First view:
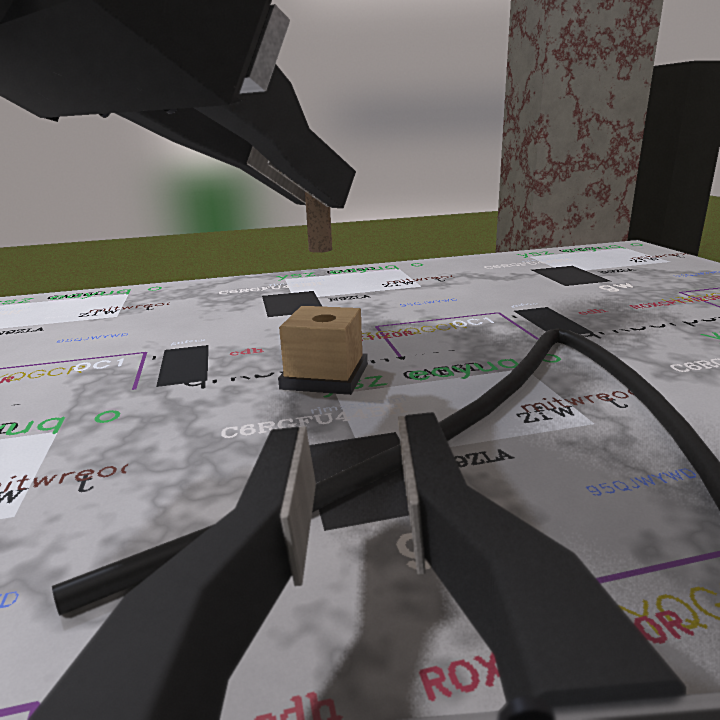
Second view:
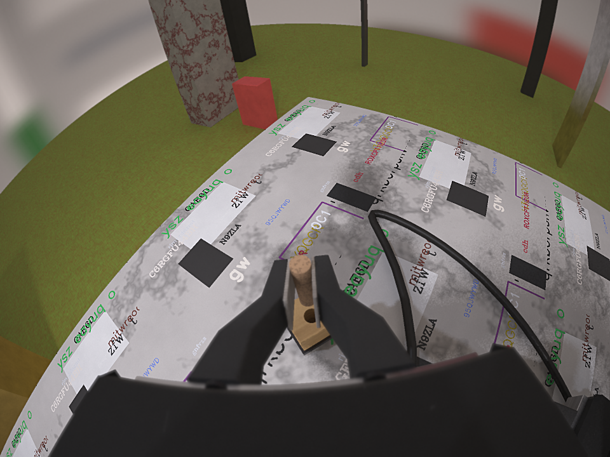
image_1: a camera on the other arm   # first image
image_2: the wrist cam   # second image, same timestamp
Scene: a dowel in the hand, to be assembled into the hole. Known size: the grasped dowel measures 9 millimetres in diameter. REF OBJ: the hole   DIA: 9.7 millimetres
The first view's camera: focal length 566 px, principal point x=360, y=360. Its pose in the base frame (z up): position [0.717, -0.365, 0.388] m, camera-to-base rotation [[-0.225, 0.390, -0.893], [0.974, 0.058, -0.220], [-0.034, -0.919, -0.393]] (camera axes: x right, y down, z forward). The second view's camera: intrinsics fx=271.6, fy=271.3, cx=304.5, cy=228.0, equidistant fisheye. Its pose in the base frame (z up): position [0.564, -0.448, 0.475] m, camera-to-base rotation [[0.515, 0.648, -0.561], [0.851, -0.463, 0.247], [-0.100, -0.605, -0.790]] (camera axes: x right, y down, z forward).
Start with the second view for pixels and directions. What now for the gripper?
It's lined up and straight, so push it straight in.
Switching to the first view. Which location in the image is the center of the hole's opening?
x=324, y=318
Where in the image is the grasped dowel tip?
x=320, y=250
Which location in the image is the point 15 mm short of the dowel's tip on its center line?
x=318, y=210
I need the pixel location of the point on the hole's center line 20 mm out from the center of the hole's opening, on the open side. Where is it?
x=321, y=269
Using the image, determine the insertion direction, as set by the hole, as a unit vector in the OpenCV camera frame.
[0.03, 0.92, 0.39]
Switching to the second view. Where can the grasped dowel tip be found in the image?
x=308, y=298
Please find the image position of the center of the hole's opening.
x=311, y=315
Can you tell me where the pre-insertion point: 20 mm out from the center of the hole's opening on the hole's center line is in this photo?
x=308, y=304
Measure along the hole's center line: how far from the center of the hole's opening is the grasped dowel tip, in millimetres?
27.7 mm
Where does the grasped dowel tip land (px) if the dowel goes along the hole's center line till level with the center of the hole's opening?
x=312, y=315
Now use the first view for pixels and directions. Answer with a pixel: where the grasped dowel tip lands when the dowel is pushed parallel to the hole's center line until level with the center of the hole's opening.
x=324, y=318
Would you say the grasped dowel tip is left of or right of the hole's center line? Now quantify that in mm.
Right, 0.2 mm
